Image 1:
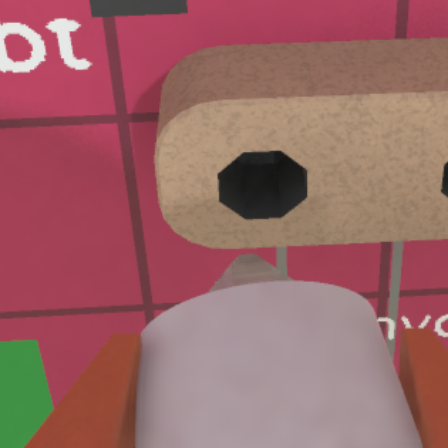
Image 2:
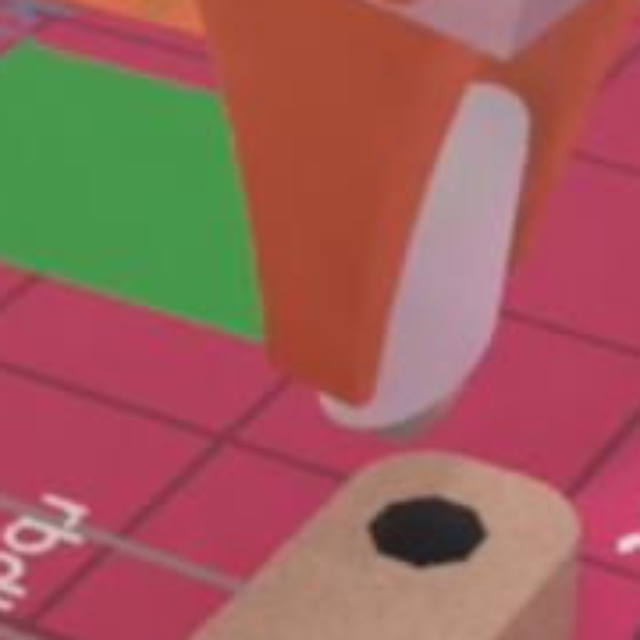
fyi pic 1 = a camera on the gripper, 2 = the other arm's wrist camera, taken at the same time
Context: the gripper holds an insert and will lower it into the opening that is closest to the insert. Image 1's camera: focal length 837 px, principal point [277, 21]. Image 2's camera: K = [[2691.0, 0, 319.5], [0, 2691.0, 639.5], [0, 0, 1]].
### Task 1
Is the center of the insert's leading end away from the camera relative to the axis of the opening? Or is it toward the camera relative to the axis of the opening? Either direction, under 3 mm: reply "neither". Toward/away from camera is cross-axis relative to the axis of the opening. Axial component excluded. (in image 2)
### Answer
Away
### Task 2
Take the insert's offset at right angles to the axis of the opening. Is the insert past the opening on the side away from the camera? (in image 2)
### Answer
Yes
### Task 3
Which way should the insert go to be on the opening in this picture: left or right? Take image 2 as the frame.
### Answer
right
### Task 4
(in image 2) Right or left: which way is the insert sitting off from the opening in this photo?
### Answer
left
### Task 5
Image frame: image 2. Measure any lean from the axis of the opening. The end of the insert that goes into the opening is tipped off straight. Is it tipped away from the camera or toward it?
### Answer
away
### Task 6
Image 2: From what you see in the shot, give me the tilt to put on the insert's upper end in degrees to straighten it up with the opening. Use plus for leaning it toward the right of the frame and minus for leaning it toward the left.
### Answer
-6°
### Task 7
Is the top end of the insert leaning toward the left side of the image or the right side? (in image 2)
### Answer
Right side
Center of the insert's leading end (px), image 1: [247, 268]
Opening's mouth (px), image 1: [262, 186]
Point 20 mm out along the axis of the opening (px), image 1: [269, 298]
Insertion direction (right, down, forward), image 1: [-0.05, -0.51, 0.86]
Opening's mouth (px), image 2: [427, 531]
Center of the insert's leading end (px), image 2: [396, 428]
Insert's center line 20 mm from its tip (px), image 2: [417, 286]
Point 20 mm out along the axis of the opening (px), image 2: [429, 376]
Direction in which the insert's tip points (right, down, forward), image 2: [-0.09, 0.66, 0.74]
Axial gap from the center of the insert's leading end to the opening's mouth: 10.2 mm
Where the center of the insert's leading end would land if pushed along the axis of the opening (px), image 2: [396, 504]
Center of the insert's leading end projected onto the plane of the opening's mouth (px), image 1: [245, 214]
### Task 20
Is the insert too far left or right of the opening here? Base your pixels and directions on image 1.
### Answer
left
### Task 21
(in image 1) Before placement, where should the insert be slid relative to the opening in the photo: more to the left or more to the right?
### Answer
It should be slid more to the right.
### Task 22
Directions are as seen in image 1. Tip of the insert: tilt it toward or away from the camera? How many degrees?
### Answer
Toward, 10°
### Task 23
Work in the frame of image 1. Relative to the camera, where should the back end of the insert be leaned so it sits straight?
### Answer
Away from the camera
